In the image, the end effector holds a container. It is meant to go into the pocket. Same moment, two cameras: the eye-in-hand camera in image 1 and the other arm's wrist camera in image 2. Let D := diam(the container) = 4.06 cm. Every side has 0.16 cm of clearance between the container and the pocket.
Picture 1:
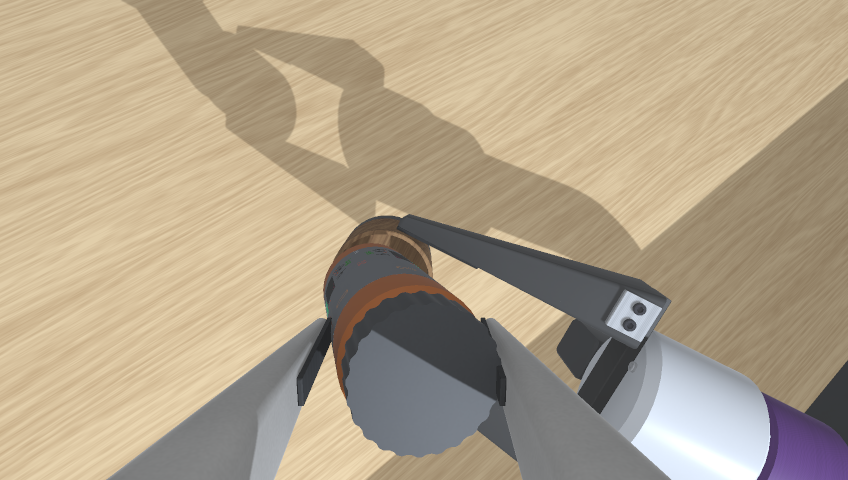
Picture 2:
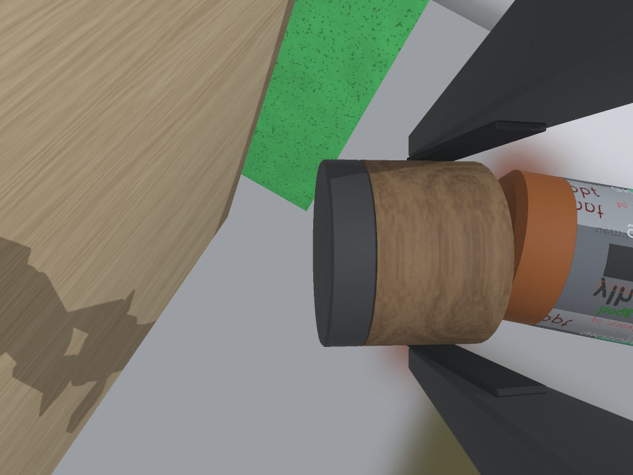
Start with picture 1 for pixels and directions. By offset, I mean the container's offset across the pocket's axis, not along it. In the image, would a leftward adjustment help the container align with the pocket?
No
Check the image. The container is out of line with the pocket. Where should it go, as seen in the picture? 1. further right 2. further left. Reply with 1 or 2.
1
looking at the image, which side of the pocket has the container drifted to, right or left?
left
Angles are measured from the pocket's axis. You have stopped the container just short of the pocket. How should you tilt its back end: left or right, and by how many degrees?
Left, 11.7°
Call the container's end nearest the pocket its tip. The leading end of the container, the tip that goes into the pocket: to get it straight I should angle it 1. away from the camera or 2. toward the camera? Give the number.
2
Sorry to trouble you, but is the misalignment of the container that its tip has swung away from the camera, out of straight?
Yes
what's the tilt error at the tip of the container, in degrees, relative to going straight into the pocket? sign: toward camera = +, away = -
-9.2°
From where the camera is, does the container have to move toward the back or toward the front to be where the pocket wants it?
front
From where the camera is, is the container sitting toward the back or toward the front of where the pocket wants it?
back
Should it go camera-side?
Yes.
